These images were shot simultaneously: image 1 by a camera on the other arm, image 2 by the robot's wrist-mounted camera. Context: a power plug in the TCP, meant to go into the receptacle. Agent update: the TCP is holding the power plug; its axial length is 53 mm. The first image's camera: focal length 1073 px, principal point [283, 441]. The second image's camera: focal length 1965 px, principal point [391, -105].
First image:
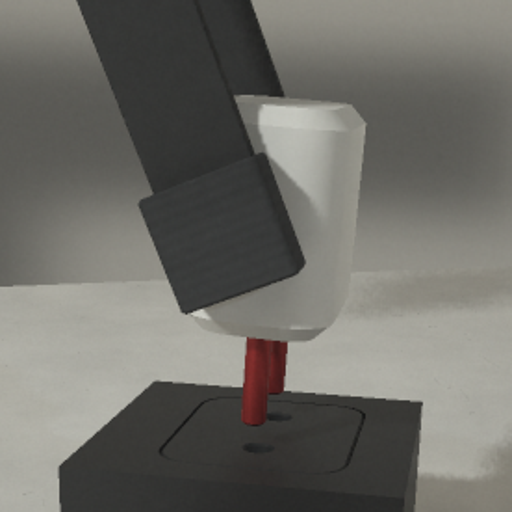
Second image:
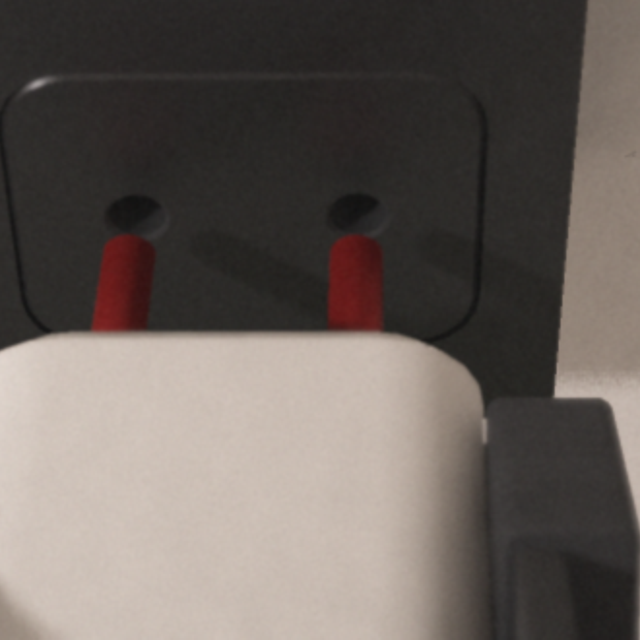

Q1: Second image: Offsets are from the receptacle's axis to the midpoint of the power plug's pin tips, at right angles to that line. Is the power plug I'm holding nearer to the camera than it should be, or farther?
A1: It's nearer than it should be.
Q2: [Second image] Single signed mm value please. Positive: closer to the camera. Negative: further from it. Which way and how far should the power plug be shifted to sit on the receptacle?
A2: -1.1
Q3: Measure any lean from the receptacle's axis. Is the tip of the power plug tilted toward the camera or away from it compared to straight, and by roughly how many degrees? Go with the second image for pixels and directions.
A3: Toward the camera, 2.9°
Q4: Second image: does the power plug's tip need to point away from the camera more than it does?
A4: yes
